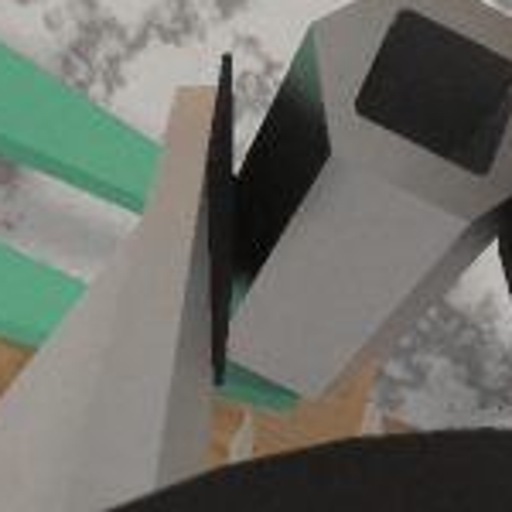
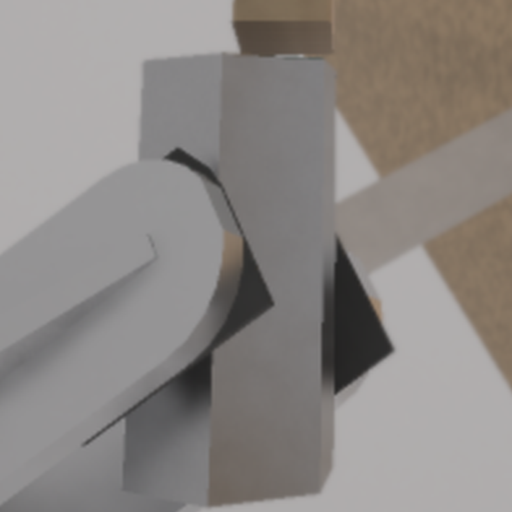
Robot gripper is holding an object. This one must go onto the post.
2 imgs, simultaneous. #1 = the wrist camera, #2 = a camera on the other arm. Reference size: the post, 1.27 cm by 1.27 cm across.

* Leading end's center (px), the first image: (299, 295)
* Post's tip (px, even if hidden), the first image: (331, 289)
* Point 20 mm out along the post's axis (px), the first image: (345, 201)
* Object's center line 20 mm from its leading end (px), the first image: (348, 224)
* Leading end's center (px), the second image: (243, 64)
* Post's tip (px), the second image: (284, 38)
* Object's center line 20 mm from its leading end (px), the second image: (239, 226)
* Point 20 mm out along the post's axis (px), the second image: (278, 190)
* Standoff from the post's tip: 4.4 mm
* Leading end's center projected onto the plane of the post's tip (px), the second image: (245, 32)
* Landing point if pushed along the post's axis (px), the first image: (297, 313)
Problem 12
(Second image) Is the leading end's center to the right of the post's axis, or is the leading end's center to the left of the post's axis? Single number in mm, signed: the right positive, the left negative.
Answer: -5.1
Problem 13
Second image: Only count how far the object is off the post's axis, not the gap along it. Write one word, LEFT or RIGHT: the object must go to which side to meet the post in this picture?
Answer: RIGHT
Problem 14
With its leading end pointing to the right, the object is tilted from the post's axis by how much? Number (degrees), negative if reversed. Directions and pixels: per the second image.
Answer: -1
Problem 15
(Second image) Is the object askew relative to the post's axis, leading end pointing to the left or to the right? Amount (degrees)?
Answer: 1 degree left
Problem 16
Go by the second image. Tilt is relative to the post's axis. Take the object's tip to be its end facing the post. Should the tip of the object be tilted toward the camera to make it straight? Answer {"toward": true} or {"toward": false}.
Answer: {"toward": false}
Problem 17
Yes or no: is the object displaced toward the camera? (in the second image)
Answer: Yes
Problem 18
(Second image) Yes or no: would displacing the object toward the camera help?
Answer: No
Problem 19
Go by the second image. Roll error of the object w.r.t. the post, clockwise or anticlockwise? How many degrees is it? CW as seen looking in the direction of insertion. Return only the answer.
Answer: 5 degrees anticlockwise
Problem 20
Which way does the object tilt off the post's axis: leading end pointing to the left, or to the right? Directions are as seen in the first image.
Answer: Left
